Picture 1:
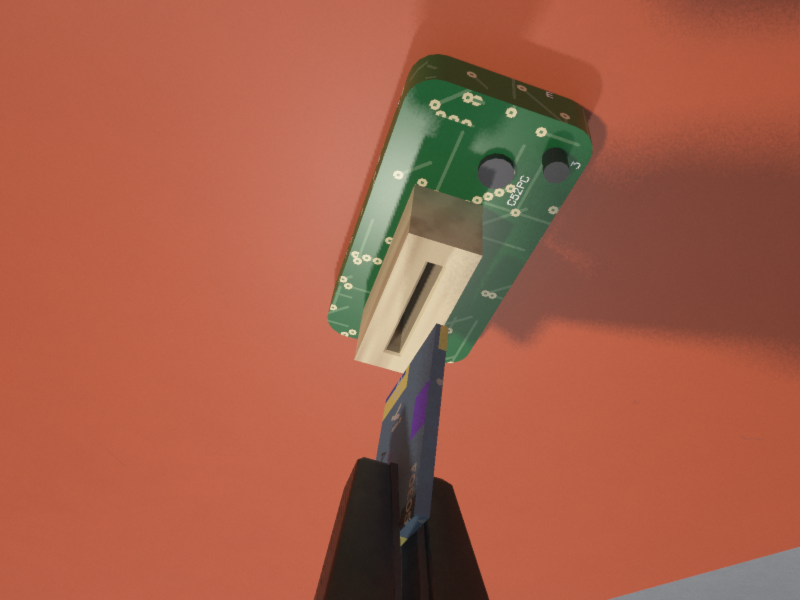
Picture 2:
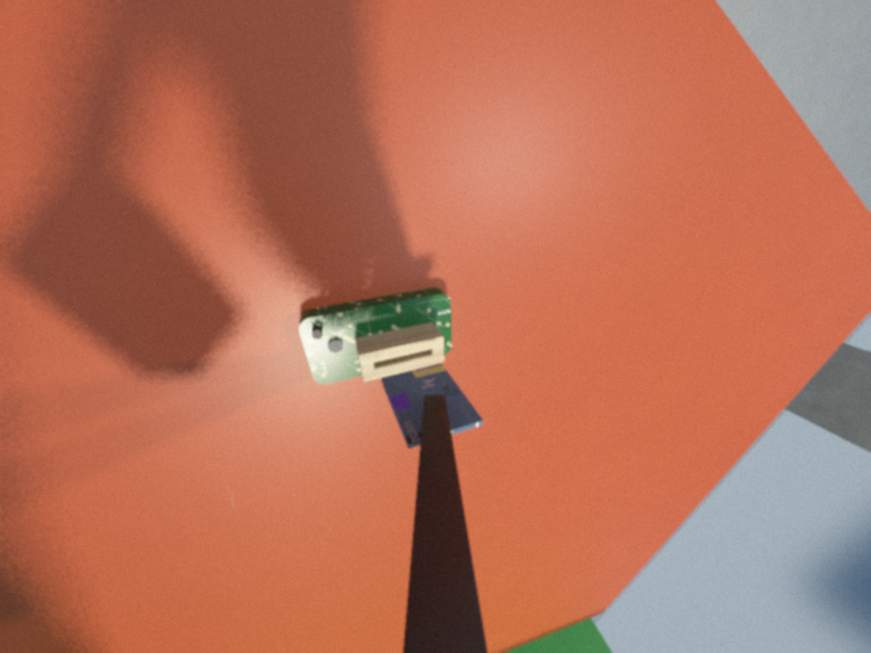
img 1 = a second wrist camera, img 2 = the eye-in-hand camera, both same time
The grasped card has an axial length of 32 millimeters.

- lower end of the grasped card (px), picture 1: (415, 365)
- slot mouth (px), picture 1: (412, 312)
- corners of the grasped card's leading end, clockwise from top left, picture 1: (436, 322), (448, 326), (396, 402), (386, 398)
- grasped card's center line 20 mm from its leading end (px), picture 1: (400, 471)
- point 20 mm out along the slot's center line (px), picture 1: (402, 401)
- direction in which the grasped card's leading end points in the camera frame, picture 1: [0.13, -0.72, 0.68]
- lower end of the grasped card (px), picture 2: (412, 372)
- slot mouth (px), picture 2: (404, 358)
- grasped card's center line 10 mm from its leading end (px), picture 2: (421, 388)
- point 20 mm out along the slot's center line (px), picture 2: (418, 388)
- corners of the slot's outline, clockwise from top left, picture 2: (373, 363), (432, 349), (432, 354), (374, 368)
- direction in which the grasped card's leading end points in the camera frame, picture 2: [-0.38, -0.45, 0.81]
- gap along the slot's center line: 11.8 mm
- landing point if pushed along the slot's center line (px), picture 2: (404, 355)
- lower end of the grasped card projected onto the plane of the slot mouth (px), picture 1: (419, 315)

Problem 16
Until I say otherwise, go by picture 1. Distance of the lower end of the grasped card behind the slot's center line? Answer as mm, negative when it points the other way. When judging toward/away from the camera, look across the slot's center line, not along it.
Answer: +0.5

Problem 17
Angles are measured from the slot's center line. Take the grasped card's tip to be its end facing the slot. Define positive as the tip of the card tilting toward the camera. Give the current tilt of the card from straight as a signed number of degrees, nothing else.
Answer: 2

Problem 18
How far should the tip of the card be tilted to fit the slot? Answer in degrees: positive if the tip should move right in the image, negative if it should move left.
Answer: -2°

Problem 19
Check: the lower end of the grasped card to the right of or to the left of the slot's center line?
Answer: right

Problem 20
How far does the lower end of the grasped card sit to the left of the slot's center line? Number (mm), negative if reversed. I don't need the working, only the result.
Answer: -1.4

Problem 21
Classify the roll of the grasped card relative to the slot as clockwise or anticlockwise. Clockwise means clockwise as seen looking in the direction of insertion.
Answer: clockwise

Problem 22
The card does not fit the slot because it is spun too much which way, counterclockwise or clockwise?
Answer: clockwise

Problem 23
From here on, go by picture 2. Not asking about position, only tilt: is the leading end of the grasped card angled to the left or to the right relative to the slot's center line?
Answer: left

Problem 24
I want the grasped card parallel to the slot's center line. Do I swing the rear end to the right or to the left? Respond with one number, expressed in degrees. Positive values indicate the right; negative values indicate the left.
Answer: -2
